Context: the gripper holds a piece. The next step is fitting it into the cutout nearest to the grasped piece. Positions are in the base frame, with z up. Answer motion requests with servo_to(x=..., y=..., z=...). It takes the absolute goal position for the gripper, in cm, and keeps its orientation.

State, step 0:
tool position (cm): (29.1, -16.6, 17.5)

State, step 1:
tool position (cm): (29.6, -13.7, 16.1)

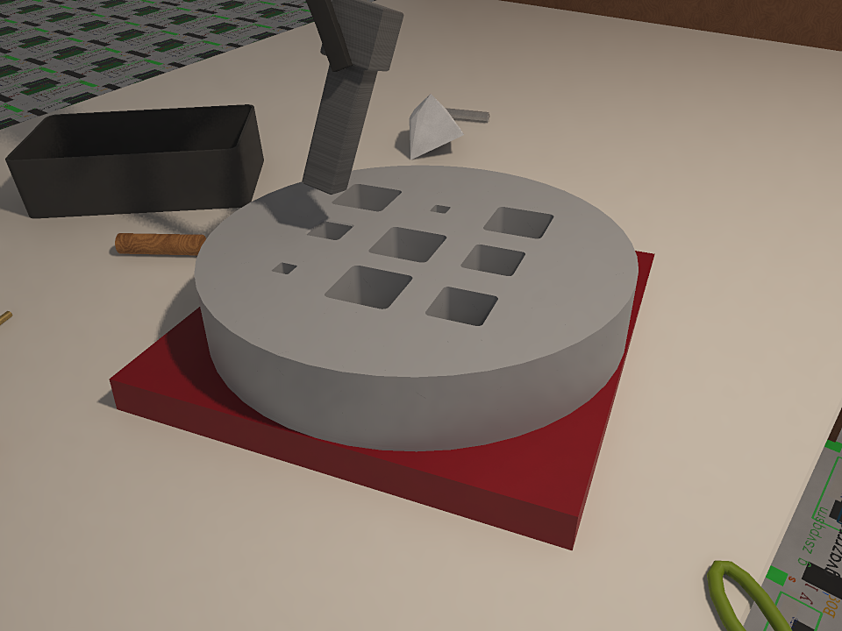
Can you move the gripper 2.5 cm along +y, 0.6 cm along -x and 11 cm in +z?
servo_to(x=29.0, y=-11.2, z=27.1)

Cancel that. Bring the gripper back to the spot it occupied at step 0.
servo_to(x=29.1, y=-16.6, z=17.5)
